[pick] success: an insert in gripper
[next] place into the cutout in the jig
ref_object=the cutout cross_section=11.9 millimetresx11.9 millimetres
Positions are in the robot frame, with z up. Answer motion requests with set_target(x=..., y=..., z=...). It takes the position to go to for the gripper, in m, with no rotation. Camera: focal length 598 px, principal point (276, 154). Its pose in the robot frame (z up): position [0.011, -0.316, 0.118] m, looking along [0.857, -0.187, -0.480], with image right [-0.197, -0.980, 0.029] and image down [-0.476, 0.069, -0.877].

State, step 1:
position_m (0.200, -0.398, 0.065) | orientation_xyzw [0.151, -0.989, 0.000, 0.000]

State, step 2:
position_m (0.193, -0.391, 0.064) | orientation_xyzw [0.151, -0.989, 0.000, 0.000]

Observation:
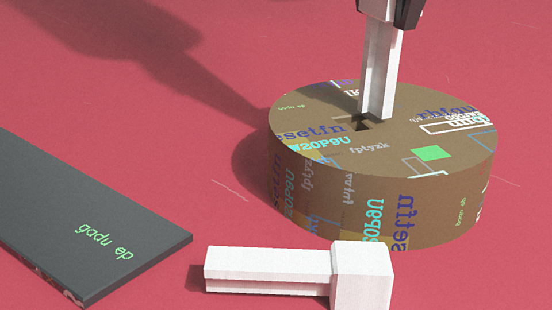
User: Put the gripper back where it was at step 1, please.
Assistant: set_target(x=0.200, y=-0.398, z=0.065)
